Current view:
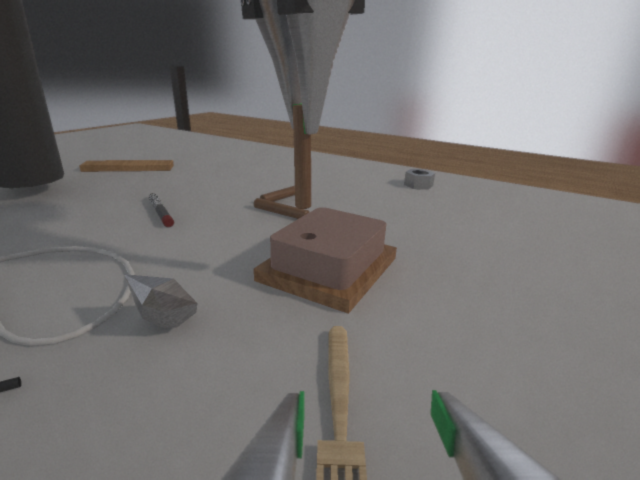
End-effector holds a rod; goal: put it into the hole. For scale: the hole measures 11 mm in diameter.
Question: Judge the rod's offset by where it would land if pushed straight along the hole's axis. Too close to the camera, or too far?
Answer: Too close.
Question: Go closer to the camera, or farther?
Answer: Farther.
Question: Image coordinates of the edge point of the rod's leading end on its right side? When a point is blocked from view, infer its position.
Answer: [310, 207]
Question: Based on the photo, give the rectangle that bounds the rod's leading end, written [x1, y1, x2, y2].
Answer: [296, 205, 310, 209]
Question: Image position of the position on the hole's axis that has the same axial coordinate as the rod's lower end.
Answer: [308, 205]
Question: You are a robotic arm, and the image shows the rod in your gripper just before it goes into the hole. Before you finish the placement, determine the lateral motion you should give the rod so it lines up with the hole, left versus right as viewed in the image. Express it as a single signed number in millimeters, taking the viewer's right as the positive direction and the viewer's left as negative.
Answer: +3.6 mm
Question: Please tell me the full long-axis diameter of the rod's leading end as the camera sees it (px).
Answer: 13
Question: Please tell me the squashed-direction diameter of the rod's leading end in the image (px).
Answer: 4
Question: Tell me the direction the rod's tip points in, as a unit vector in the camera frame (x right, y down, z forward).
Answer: [-0.01, 0.92, 0.40]
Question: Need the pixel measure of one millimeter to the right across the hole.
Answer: 1.5
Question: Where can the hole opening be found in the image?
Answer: [308, 236]
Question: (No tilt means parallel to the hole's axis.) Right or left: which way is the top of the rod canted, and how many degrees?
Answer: Left, 2 degrees
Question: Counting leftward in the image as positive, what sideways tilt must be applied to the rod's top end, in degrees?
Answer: -2°
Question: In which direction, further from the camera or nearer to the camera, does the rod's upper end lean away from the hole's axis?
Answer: Further
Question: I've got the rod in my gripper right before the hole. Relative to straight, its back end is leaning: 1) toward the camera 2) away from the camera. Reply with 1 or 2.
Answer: 2
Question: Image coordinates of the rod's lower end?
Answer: [303, 207]
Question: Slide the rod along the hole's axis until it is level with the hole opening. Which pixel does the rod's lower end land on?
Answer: [302, 237]
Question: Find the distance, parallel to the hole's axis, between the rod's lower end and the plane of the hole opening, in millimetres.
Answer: 21.7 mm
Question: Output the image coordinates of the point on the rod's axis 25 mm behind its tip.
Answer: [302, 168]
